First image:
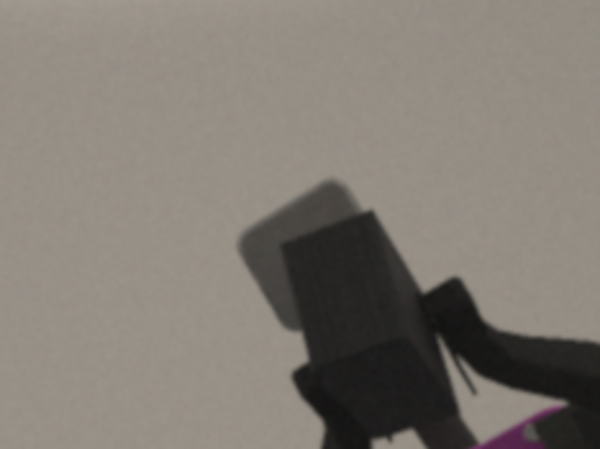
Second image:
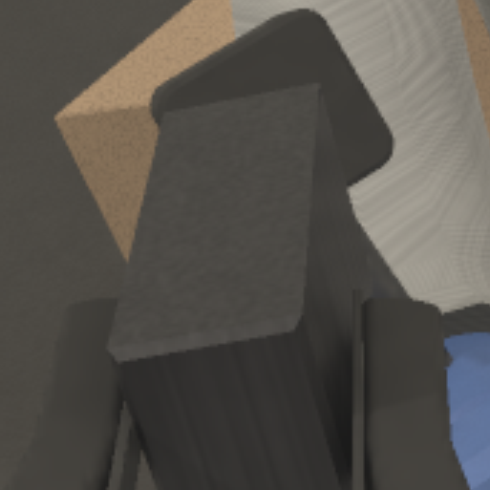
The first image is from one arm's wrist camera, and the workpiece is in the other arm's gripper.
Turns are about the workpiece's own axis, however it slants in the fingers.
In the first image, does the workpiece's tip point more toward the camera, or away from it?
toward
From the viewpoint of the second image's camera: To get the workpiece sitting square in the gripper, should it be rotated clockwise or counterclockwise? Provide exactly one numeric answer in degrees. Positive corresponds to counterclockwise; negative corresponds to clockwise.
-12.9
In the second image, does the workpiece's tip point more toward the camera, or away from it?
away
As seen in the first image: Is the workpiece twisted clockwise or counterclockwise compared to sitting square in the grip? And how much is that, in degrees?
clockwise, 12.9°
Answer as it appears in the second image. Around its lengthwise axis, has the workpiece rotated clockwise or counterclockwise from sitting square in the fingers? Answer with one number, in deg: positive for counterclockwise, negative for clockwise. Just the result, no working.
12.9
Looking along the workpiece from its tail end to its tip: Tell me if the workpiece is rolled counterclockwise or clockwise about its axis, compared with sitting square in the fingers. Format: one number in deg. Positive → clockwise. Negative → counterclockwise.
-12.9
